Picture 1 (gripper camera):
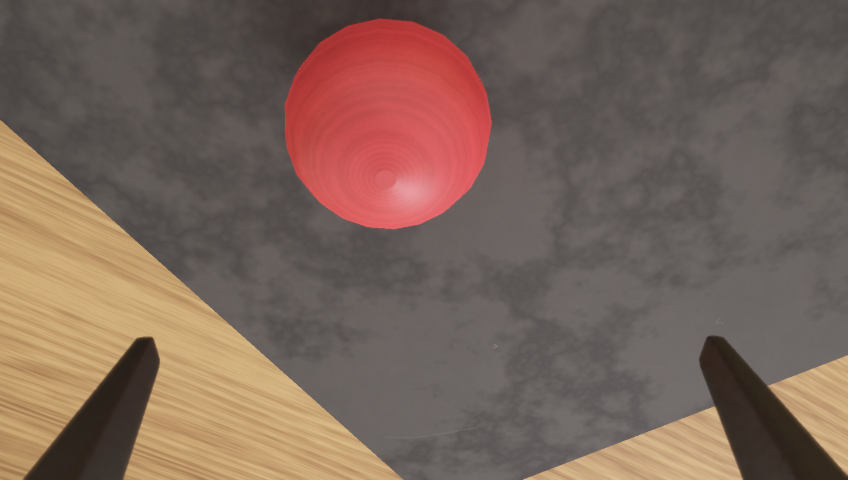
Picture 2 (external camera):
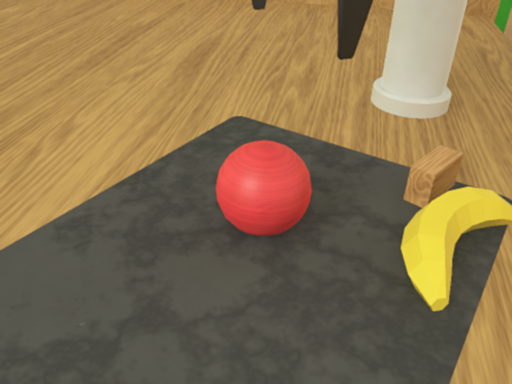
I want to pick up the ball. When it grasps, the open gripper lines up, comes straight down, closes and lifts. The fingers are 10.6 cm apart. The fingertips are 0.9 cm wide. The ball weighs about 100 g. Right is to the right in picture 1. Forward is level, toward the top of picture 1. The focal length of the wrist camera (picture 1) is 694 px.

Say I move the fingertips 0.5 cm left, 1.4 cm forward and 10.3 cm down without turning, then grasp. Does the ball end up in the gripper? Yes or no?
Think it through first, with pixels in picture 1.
Open fingertips: (230, 69) and (581, 71)
Their height above the table: 4.6 cm
Way in: clear.
The fingers overlap it by 1.6 cm from their tips.
They meet a corner or a slope.
That's too steep for friction to hold.
Answer: No

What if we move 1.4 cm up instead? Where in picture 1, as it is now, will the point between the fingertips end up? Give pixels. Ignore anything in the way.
(434, 407)

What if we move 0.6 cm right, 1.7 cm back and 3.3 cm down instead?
(454, 299)
